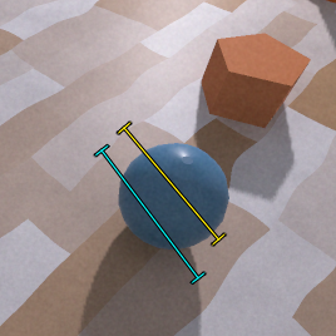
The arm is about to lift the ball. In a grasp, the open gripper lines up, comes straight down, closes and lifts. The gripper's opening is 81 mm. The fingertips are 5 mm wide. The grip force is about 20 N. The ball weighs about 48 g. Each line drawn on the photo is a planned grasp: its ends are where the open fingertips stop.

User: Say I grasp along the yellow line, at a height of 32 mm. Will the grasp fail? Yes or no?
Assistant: No
